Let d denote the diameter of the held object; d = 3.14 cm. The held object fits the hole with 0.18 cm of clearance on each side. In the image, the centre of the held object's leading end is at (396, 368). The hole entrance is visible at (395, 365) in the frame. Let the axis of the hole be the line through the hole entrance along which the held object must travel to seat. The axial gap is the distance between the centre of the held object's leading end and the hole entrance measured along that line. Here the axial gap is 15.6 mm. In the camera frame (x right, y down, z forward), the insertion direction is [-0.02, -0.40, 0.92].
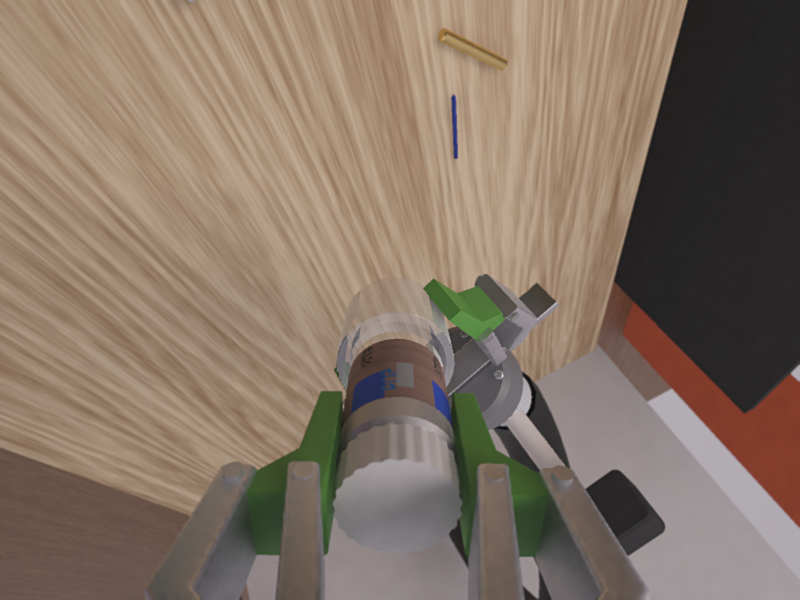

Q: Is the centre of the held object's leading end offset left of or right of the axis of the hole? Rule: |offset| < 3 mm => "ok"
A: ok
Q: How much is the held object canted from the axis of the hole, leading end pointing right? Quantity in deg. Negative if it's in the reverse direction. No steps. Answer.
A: +1
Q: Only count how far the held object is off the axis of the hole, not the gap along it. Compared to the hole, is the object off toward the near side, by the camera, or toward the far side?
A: Toward the near side, 8.1 mm.
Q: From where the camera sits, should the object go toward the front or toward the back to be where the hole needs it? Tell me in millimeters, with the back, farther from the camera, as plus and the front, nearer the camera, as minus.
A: +8.1 mm
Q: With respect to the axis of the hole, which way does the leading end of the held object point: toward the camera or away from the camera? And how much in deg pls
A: toward, 1 degree
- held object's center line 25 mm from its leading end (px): (396, 415)
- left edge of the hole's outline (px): (349, 366)
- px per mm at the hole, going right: 2.6
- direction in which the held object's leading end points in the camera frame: [-0.01, -0.41, 0.91]
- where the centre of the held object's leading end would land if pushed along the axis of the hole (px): (395, 346)
